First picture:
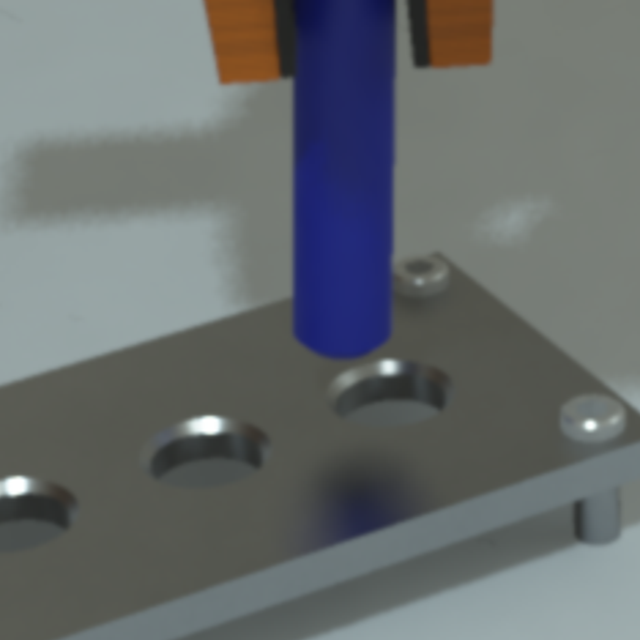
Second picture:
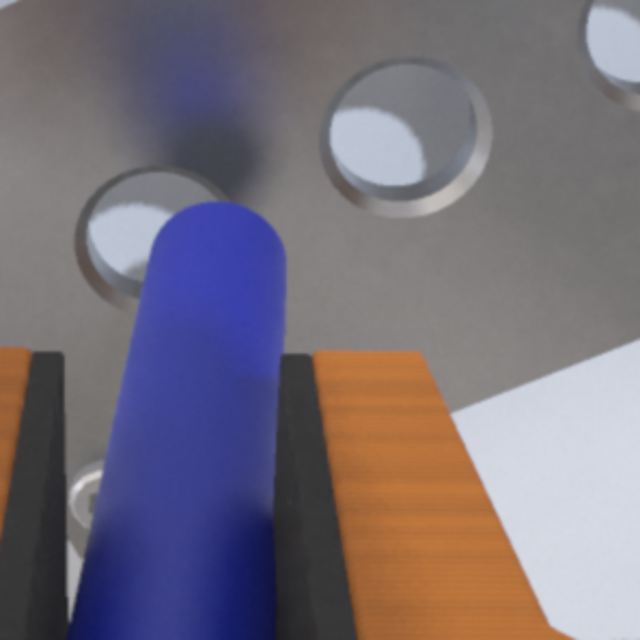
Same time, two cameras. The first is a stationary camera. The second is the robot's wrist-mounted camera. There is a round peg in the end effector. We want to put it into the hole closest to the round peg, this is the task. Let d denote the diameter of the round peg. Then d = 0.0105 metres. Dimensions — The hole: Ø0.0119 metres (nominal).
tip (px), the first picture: [341, 342]
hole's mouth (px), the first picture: [390, 393]
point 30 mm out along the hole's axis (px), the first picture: [371, 141]
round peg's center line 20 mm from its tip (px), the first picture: [343, 171]
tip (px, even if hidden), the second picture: [219, 256]
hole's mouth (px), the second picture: [158, 243]
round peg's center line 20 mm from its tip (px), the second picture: [202, 390]
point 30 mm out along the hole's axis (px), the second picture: [154, 443]
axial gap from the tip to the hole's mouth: 8 mm
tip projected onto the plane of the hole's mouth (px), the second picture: [216, 211]
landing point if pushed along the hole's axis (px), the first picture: [347, 410]
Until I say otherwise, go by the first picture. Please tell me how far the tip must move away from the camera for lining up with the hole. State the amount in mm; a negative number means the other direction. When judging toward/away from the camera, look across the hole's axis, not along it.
3
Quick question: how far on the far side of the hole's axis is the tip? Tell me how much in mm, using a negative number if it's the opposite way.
-3
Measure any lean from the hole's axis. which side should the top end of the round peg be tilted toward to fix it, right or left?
left
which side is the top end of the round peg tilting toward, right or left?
right
